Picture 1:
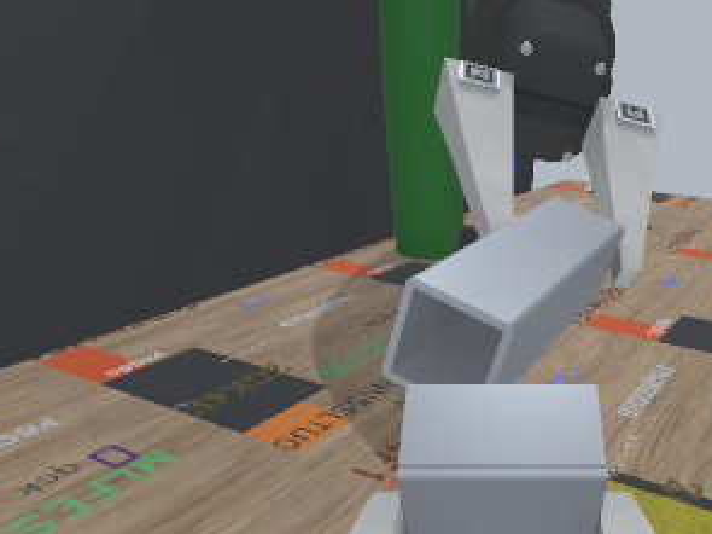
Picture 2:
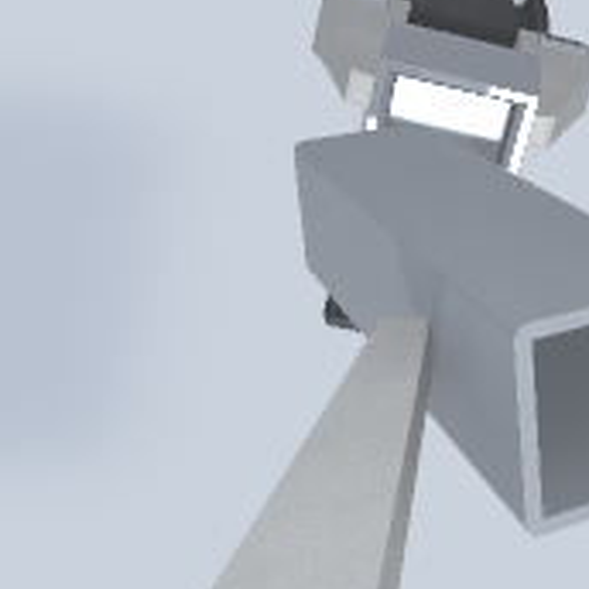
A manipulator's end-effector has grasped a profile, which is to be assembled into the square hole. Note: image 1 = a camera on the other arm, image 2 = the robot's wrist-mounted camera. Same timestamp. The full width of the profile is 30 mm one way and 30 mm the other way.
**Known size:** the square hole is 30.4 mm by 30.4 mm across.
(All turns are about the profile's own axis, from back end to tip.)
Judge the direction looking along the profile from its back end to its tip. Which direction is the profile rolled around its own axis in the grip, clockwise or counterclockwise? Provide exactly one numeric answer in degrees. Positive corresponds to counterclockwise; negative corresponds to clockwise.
4

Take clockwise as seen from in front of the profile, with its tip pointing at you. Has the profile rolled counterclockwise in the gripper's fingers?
no

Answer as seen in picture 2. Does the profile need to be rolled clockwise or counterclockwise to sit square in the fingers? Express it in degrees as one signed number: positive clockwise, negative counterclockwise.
4

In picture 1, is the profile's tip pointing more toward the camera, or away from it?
toward

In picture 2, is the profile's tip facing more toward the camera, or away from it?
away
